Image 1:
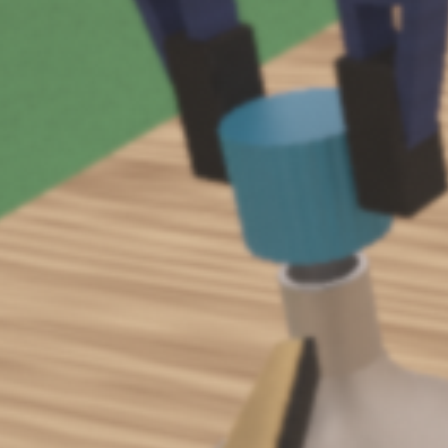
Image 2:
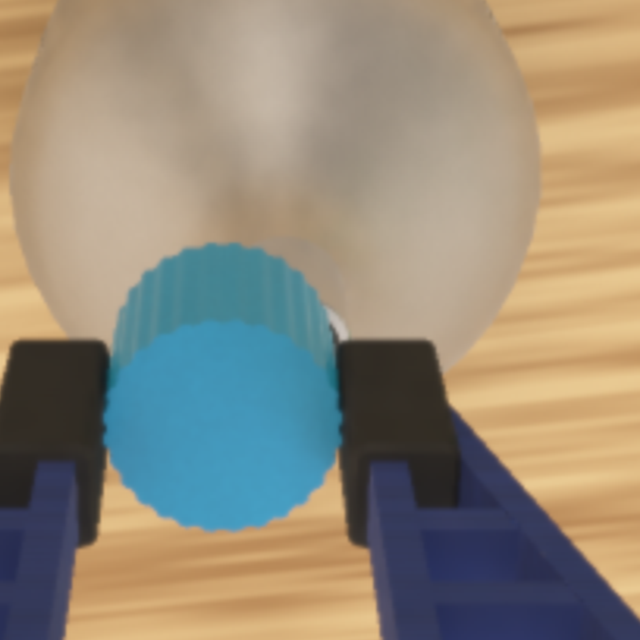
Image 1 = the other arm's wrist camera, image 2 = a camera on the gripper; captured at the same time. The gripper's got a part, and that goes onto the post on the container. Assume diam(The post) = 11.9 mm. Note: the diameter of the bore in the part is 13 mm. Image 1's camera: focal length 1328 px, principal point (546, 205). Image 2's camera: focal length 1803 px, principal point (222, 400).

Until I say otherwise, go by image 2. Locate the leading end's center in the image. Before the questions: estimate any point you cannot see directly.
(222, 344)

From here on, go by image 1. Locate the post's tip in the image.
(322, 266)

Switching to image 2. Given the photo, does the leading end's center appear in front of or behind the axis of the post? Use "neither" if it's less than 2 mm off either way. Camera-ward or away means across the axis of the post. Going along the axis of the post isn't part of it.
in front

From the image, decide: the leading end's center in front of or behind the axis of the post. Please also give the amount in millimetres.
in front, 5.4 mm

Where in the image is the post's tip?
(287, 353)

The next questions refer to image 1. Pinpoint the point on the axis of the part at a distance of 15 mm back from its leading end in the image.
(298, 115)

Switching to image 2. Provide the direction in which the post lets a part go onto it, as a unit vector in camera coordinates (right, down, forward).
[0.00, -0.45, 0.89]

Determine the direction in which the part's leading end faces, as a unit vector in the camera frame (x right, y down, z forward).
[0.00, -0.45, 0.89]

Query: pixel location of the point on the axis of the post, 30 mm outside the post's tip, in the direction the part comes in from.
(300, 527)

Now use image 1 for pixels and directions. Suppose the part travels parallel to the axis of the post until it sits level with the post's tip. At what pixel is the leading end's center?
(331, 293)

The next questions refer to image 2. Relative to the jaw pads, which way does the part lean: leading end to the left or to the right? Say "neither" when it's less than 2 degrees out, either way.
neither

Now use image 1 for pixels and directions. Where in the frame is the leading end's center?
(319, 229)

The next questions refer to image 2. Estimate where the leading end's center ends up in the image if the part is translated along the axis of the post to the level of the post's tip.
(222, 300)

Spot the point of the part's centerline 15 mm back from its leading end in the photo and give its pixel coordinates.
(222, 428)
